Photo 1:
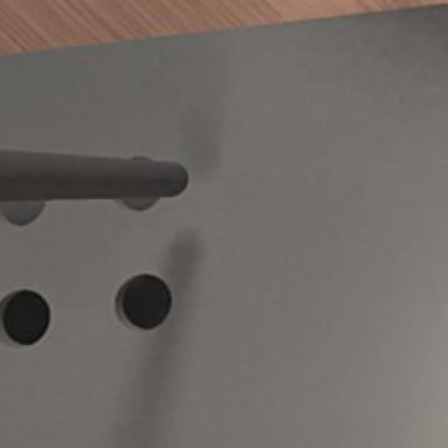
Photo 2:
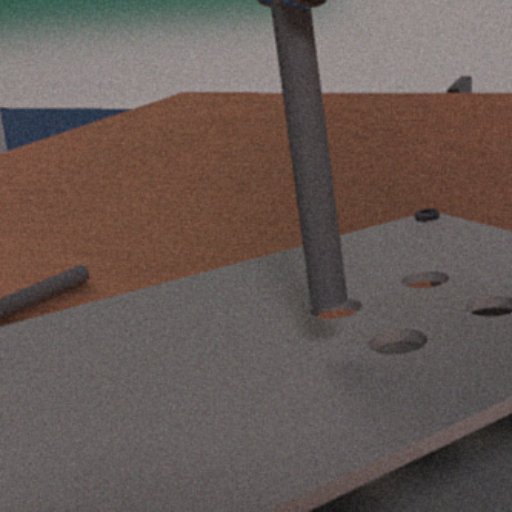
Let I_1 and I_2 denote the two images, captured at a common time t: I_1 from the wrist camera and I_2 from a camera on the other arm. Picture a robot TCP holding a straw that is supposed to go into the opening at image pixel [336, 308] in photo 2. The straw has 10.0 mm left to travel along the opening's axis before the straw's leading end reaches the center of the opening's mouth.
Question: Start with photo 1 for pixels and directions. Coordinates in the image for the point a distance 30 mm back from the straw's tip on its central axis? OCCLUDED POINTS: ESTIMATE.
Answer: (34, 176)

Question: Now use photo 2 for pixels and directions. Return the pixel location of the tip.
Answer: (329, 301)

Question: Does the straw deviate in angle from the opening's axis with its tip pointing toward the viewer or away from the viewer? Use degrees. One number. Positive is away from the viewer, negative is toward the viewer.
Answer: -1

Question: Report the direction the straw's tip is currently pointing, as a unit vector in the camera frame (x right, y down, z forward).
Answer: [0.11, 0.98, 0.14]

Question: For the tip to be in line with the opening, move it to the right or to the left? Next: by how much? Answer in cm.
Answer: Right, 0.11 cm

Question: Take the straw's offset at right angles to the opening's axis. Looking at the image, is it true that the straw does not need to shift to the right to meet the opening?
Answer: No

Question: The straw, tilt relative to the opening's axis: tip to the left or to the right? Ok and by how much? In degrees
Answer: Right, 1°

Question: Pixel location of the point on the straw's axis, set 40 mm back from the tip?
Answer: (295, 43)

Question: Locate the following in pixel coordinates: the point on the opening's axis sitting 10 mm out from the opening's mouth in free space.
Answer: (330, 257)

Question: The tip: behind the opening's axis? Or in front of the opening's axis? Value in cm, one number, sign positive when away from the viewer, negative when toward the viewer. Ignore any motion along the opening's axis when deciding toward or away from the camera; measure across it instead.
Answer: -2.26

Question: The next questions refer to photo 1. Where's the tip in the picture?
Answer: (170, 179)

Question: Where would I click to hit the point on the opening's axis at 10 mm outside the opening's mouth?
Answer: (106, 311)

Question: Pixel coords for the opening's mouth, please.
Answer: (143, 302)

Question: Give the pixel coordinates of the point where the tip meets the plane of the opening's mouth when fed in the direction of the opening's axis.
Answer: (201, 181)

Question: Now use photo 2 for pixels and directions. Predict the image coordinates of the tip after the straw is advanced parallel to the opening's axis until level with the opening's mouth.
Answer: (336, 361)

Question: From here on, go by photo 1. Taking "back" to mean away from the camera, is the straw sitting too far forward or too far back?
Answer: too far forward

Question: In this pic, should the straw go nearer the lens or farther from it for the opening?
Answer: Farther
